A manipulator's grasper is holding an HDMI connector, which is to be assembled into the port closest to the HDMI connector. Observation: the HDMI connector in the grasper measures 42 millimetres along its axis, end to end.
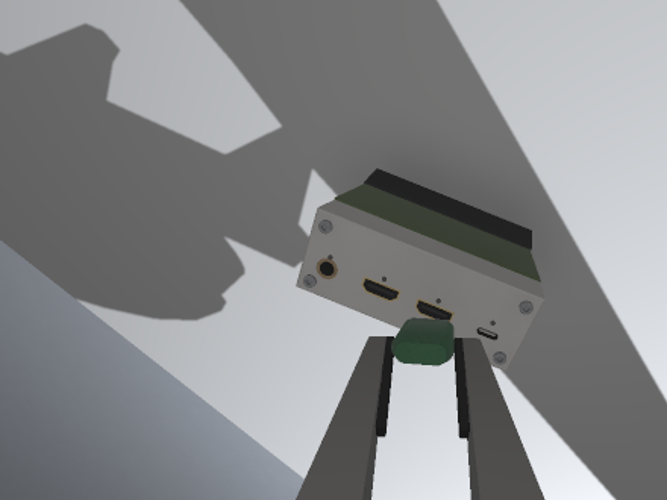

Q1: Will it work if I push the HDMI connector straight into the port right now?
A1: Not yet. Tilt the HDMI connector's tail end 16.2 deg away from the viewer, pivoting on its leading end. Turn it 19.3 deg clockwise, as seen from its tail end. Then guide it straight in.
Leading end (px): [430, 324]
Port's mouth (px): [433, 312]
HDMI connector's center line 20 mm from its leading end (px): [426, 336]
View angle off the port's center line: 26.0 deg
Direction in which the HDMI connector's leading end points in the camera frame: [0.08, -0.06, 1.00]
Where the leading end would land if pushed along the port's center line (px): [433, 311]
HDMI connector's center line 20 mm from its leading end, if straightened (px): [422, 352]
